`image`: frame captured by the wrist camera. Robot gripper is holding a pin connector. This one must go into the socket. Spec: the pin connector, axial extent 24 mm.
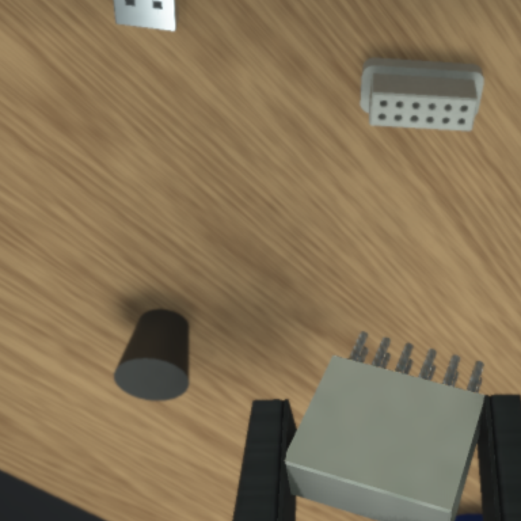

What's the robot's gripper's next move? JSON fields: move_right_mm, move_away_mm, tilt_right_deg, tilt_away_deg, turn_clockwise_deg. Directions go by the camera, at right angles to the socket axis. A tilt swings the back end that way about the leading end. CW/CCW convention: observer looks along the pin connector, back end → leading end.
{"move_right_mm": 3.3, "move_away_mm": 10.0, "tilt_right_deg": 19, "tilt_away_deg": 3, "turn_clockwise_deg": 6}
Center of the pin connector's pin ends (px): [420, 356]
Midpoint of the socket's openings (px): [423, 113]
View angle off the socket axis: 37.0°
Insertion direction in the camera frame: [-0.02, -0.71, 0.71]
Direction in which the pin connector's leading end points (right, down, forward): [0.31, -0.65, 0.69]
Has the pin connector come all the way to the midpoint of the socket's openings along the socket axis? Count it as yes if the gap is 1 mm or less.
No
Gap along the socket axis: 71.8 mm
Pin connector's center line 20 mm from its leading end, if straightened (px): [427, 482]
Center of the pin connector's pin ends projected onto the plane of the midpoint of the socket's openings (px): [404, 75]
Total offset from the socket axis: 10.5 mm
